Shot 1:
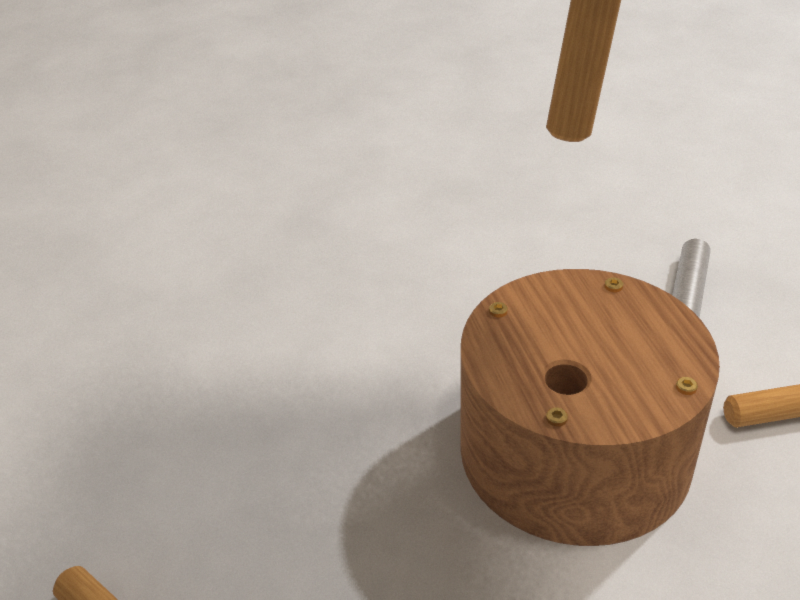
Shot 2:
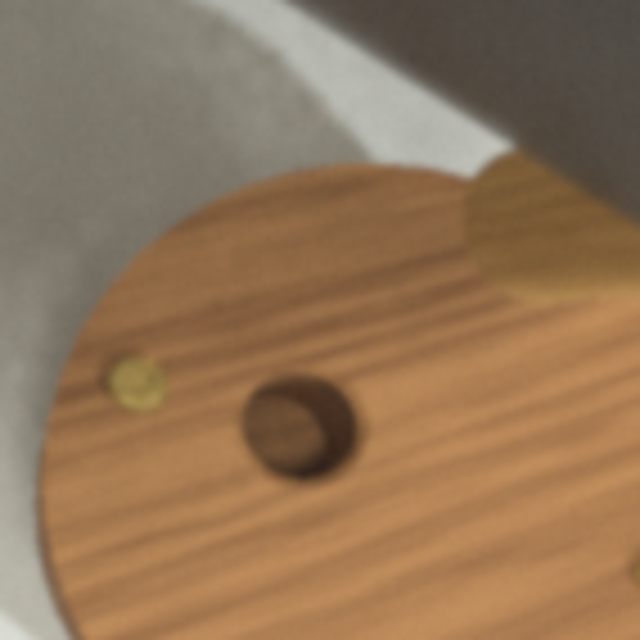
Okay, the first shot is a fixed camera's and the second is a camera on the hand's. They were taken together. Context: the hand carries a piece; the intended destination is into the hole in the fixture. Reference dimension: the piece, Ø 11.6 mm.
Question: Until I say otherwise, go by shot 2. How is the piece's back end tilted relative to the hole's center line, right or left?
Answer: right
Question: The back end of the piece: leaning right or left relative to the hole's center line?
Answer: right
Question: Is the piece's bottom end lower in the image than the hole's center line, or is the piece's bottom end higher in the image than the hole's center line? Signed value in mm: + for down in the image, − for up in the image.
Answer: -5.8
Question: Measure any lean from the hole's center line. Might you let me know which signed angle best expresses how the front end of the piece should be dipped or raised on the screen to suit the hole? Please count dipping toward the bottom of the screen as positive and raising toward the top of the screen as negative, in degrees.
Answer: +7°
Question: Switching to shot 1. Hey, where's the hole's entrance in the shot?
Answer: (566, 376)
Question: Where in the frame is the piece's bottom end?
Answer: (567, 135)
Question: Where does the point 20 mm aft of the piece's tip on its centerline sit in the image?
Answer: (583, 58)
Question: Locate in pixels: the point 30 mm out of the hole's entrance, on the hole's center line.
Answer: (574, 304)
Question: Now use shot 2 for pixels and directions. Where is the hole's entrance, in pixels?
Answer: (302, 424)
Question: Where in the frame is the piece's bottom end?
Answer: (524, 227)
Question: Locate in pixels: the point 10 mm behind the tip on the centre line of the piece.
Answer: (588, 218)
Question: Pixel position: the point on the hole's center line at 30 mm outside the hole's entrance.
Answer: (349, 391)
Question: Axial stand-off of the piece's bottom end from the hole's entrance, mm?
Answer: 83.7 mm
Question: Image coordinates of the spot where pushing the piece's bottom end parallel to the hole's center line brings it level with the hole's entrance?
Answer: (330, 379)
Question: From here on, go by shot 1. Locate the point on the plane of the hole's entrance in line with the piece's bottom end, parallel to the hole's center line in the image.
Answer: (547, 368)
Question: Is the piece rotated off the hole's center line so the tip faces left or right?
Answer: left
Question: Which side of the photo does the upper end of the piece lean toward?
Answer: The right.
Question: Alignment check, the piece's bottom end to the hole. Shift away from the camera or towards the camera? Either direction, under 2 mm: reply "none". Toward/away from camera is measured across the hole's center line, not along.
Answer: towards
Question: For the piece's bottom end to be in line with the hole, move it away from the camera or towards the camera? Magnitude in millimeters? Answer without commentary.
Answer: 2.6 mm towards
